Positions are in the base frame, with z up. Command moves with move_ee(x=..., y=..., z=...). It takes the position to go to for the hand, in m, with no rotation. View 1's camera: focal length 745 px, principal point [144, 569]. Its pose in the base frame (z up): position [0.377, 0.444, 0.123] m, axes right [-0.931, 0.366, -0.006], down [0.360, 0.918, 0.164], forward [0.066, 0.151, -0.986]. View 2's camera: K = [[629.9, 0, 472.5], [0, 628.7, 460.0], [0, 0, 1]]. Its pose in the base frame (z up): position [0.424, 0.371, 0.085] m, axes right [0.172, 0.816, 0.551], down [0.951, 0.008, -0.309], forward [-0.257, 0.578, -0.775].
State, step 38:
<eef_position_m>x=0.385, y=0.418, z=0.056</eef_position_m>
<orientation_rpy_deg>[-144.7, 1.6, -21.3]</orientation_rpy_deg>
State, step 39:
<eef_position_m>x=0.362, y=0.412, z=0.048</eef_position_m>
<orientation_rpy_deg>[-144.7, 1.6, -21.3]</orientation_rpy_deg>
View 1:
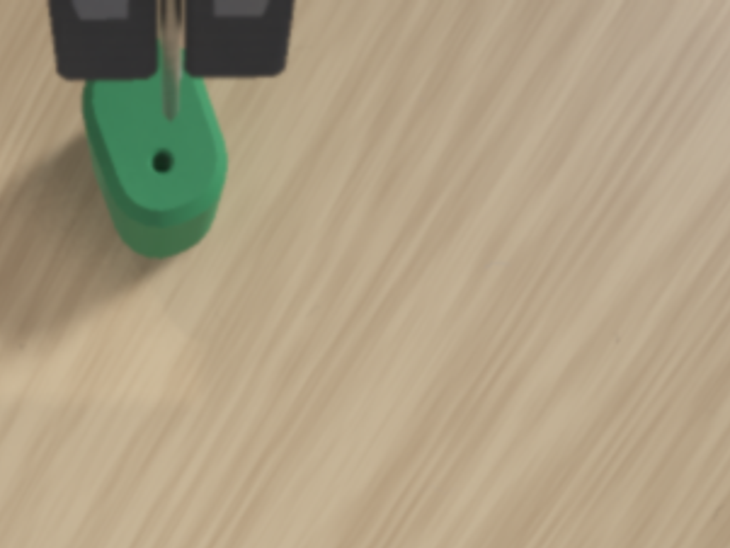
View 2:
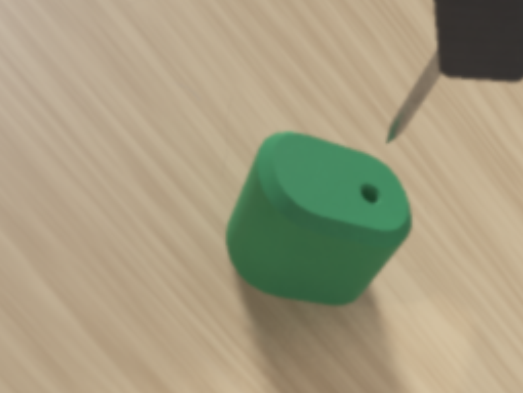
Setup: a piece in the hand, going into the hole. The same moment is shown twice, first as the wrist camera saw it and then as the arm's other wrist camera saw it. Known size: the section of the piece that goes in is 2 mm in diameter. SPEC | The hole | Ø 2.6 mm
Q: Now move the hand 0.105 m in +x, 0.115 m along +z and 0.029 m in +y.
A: move_ee(x=0.467, y=0.441, z=0.163)
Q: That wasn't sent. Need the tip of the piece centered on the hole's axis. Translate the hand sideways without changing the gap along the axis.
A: move_ee(x=0.364, y=0.413, z=0.048)
